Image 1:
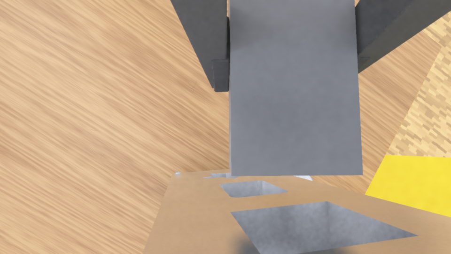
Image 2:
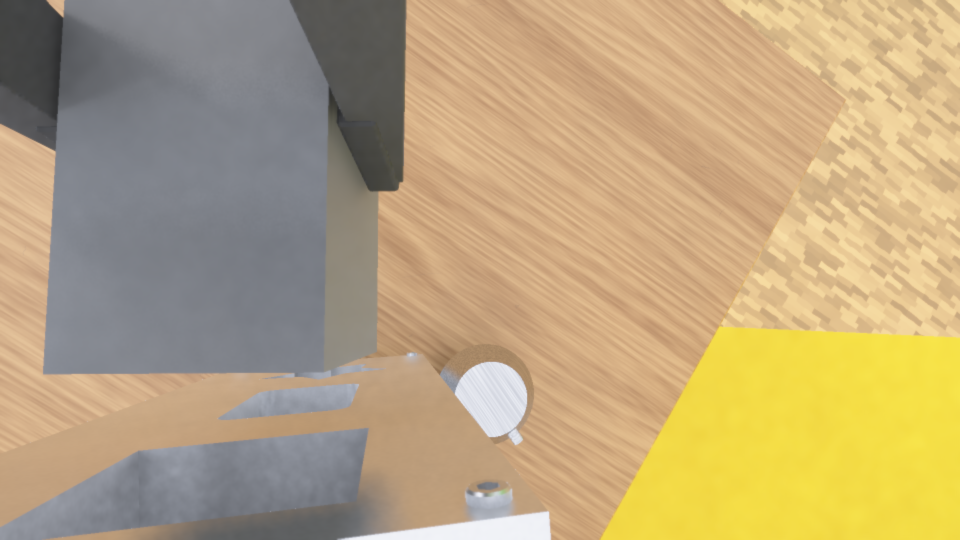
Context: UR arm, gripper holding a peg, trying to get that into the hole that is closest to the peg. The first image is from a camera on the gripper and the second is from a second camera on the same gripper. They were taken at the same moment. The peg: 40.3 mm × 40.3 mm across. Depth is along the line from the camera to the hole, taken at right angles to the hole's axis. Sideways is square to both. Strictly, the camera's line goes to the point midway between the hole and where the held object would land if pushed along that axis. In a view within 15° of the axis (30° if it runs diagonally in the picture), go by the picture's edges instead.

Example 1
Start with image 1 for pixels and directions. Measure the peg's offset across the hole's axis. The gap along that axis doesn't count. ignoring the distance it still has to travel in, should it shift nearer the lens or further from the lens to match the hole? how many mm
nearer the lens, 13.5 mm
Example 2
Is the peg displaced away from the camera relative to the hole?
Yes
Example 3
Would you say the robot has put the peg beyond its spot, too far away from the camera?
Yes
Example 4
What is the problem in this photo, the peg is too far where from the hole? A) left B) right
A
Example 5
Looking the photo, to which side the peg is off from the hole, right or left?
Left
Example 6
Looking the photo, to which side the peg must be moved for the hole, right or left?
Right
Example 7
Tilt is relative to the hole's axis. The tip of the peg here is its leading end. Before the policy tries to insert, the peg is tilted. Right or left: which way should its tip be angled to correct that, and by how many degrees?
Right, 3 degrees
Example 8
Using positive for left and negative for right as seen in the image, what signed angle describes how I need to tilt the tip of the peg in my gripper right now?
-3°
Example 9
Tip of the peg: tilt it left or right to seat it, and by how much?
Right by 3°
